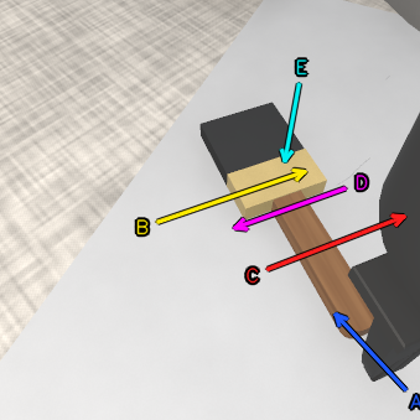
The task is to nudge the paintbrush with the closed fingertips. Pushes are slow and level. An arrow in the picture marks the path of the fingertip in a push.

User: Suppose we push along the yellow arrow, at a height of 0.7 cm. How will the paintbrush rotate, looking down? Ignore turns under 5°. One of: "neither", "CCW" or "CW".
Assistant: CW
